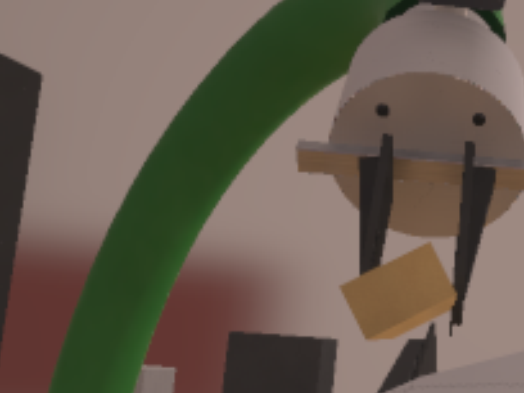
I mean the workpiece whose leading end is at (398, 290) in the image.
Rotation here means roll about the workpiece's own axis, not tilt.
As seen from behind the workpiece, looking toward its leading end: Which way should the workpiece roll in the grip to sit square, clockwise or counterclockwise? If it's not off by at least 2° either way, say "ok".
counterclockwise

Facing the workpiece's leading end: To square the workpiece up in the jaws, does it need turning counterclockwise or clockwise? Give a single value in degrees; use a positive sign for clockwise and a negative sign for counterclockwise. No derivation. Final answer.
31
